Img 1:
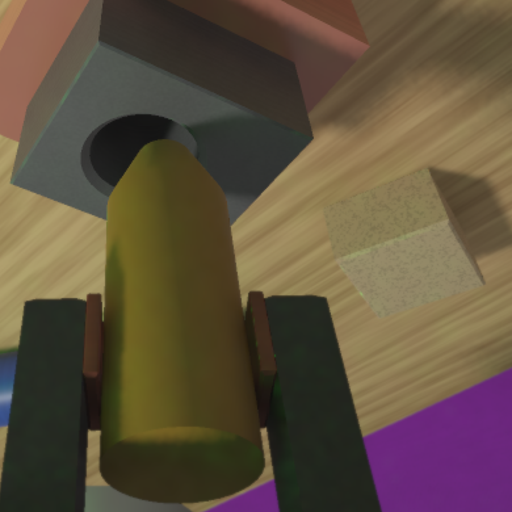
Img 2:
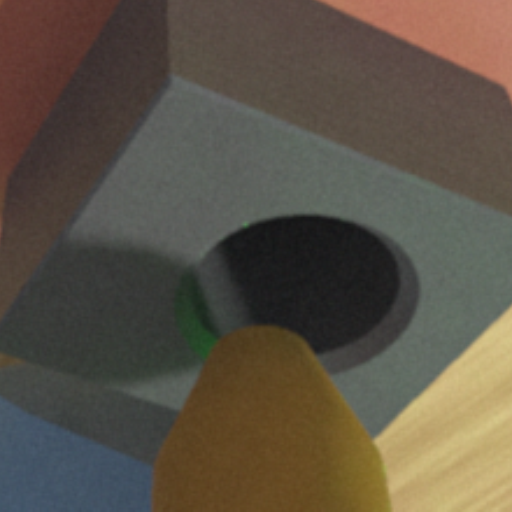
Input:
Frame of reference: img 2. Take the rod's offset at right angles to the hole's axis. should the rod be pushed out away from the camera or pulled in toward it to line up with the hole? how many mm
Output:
pulled in toward the camera, 3.9 mm
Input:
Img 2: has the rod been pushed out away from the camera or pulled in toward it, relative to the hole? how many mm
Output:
pushed out away from the camera, 3.9 mm
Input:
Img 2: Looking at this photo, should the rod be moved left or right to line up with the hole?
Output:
It should be moved right.
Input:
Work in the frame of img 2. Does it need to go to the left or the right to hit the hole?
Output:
right
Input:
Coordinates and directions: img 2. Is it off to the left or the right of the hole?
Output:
left
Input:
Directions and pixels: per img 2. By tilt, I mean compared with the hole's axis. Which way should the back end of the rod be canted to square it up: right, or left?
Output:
It should be canted right.
